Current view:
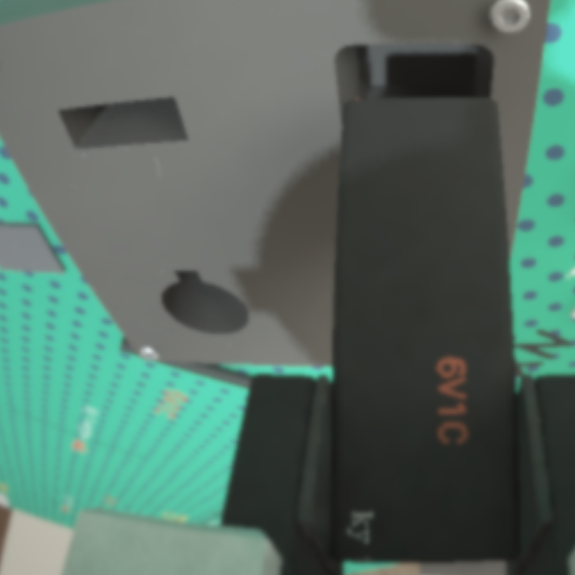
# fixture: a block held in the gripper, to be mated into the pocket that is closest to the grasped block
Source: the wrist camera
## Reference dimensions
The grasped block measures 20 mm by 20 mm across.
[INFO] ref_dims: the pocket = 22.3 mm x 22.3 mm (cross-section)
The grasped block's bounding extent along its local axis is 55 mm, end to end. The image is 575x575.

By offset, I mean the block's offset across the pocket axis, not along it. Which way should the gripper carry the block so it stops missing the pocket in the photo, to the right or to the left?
It should carry it to the left.
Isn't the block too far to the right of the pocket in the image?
Yes
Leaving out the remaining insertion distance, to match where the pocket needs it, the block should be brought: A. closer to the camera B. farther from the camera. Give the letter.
A
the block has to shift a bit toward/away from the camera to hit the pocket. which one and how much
toward, 1.0 mm
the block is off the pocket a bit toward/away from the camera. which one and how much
away, 1.0 mm
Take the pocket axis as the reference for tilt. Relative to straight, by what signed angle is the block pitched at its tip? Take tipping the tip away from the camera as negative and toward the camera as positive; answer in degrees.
+21.5°
